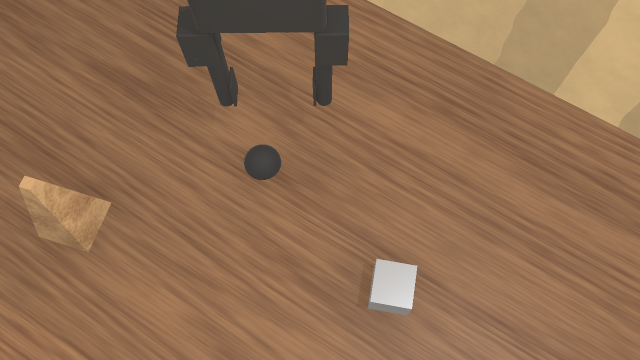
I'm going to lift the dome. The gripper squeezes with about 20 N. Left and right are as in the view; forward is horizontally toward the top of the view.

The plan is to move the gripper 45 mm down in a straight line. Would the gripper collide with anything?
No
